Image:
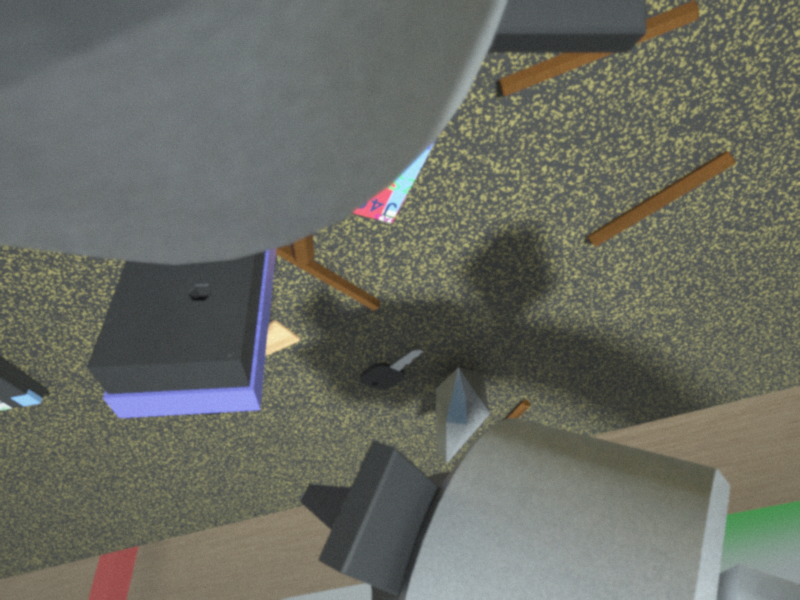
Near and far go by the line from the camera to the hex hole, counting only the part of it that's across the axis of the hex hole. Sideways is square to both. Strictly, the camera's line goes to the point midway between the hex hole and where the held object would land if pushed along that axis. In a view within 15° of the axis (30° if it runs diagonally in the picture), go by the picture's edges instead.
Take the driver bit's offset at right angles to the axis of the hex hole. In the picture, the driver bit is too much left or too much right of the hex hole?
Too much right
